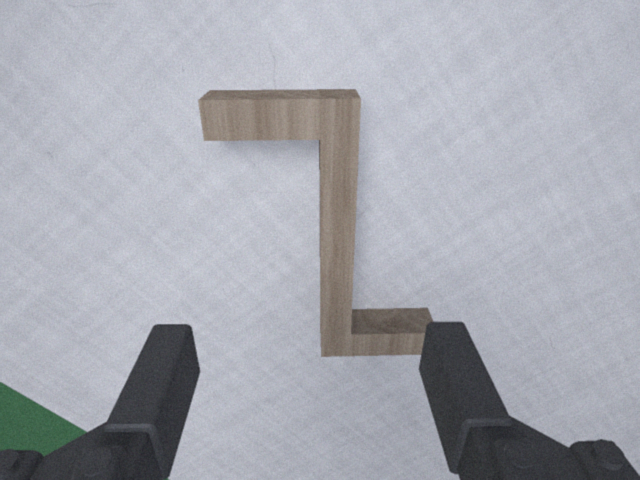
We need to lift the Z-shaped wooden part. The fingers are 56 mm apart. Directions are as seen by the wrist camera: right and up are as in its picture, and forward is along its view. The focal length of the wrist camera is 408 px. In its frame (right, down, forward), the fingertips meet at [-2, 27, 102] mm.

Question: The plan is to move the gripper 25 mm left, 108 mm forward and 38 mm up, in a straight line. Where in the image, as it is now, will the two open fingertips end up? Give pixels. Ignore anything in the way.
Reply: [212, 219] and [321, 219]

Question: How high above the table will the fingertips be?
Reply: -4 mm

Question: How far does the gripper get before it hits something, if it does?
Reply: About 91 mm

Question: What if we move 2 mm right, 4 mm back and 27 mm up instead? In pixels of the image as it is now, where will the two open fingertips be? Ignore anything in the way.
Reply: [202, 240] and [435, 239]

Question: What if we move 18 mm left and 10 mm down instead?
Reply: [123, 390] and [349, 387]
